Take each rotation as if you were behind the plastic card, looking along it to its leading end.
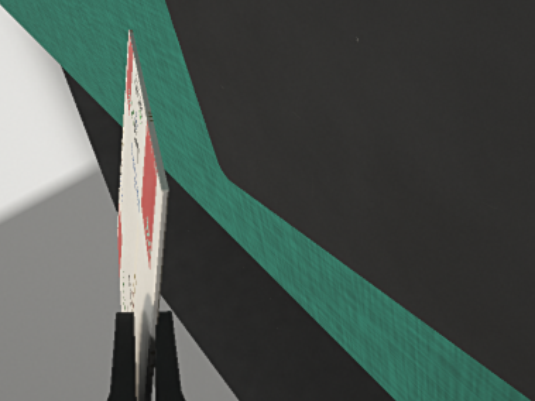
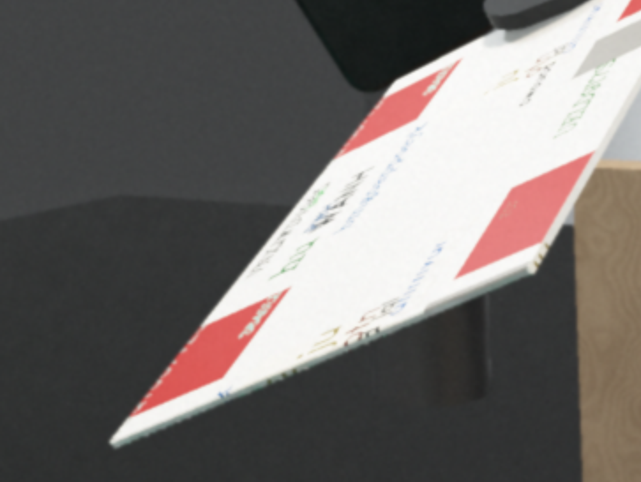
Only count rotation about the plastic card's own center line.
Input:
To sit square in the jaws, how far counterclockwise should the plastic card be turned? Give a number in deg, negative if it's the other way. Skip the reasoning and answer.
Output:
5
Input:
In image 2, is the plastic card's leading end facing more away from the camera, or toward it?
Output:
toward
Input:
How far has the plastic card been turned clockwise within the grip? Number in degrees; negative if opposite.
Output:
5
